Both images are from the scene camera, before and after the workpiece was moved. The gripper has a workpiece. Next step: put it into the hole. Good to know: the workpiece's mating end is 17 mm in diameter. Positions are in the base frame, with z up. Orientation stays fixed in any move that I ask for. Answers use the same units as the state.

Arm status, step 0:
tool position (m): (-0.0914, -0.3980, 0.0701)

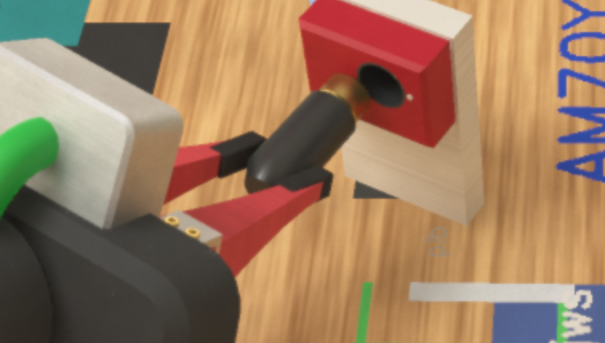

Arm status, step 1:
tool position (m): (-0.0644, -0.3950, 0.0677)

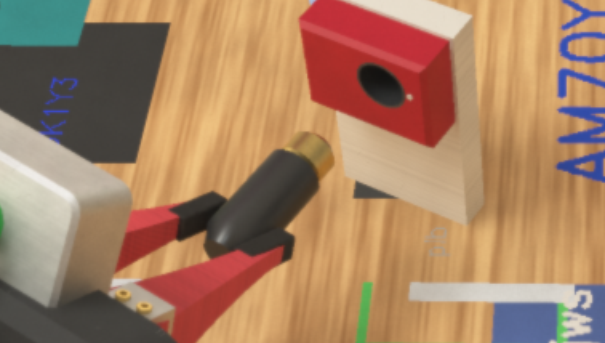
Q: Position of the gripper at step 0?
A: (-0.0914, -0.3980, 0.0701)
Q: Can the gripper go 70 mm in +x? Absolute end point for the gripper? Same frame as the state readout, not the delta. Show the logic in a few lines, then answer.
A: Now at (-0.0644, -0.3950, 0.0677)
Move by (0.0700, 0.0000, 0.0000)
x: -0.0644 + 0.0700 = 0.0056
y: -0.3950 + 0.0000 = -0.3950
z: 0.0677 + 0.0000 = 0.0677
So: (0.0056, -0.3950, 0.0677)
